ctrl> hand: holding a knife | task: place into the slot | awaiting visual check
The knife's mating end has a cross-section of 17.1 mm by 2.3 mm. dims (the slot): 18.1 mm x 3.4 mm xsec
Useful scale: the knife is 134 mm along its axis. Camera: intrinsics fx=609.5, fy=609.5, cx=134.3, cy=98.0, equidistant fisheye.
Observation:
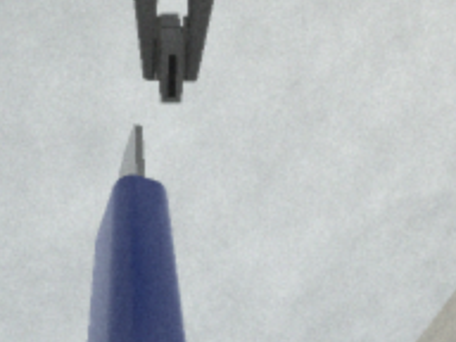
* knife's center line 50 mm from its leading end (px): (130, 220)

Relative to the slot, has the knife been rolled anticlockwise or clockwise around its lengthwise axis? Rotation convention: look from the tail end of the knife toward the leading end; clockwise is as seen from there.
clockwise

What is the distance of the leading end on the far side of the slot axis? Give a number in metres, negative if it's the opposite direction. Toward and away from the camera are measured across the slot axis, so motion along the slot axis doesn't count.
-0.0015

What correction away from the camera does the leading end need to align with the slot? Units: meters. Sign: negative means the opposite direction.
0.0015
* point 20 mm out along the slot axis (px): (173, 95)

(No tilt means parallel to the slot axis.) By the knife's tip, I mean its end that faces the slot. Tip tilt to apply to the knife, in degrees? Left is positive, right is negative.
-2.3°

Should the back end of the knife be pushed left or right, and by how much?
Left, 2.3°
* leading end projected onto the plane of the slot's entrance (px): (135, 73)
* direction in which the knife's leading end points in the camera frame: [-0.01, -0.32, 0.95]
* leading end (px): (129, 139)

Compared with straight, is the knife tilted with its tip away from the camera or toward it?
It's tilted with its tip away from the camera.

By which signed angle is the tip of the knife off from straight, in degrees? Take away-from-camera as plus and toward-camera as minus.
+4.3°
